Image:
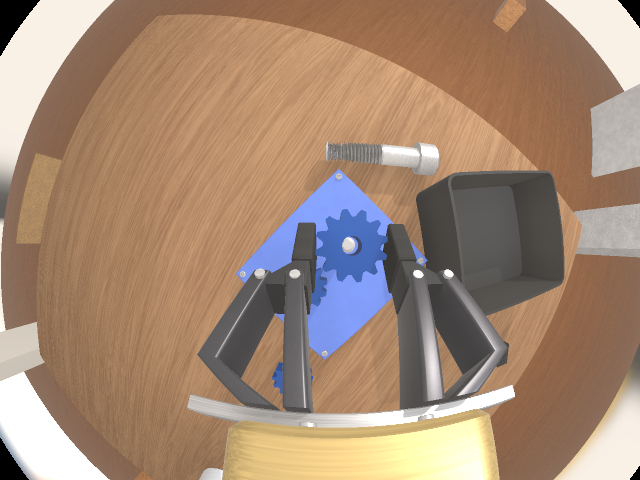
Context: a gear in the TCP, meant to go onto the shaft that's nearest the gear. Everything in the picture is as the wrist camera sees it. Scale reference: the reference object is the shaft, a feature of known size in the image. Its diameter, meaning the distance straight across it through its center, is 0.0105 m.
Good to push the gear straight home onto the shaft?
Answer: Yes. It's lined up and straight, so slide it straight on.
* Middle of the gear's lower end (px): (349, 245)
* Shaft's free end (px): (347, 244)
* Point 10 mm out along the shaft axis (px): (348, 245)
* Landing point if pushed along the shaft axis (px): (347, 245)
